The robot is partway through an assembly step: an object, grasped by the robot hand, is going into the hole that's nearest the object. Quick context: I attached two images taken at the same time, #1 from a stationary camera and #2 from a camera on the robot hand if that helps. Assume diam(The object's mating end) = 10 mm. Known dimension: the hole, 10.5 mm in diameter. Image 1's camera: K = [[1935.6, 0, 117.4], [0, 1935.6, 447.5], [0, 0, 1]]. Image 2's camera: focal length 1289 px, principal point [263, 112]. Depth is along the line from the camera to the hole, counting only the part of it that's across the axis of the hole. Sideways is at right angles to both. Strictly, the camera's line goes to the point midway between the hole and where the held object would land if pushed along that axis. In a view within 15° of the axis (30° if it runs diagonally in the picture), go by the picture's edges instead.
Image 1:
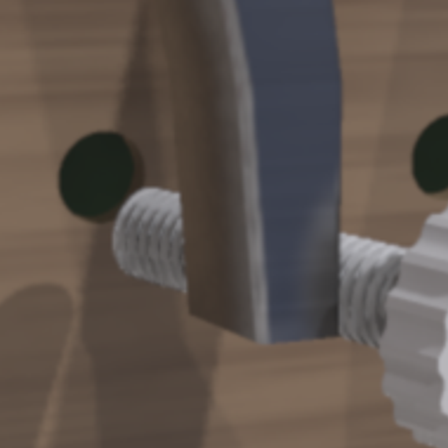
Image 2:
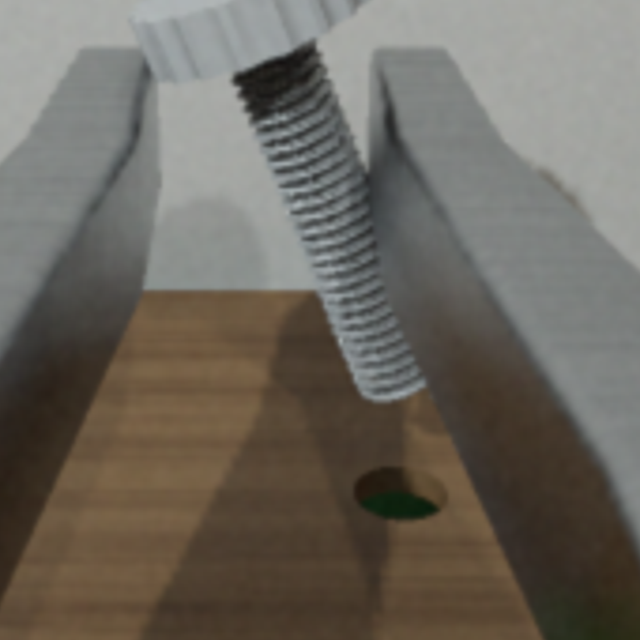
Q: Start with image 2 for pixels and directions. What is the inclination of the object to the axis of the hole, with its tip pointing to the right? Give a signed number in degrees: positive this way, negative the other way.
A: 21
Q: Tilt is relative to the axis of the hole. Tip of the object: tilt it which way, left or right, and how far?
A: 21° to the left
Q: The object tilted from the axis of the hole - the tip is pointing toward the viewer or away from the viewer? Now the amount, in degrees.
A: 3° away
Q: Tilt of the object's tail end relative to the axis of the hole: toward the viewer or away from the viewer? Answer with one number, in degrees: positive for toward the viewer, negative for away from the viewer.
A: 3
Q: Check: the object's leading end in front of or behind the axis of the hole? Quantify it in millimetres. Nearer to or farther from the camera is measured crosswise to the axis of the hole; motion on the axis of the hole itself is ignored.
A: 3.3 mm behind
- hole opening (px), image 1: [101, 177]
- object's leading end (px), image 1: [144, 232]
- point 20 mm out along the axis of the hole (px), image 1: [172, 217]
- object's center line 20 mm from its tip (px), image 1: [283, 270]
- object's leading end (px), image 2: [400, 376]
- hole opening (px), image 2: [400, 492]
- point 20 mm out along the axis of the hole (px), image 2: [406, 330]
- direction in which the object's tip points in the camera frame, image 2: [0.36, 0.89, 0.28]
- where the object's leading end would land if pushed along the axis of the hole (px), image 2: [397, 475]
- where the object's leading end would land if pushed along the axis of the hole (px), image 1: [101, 207]
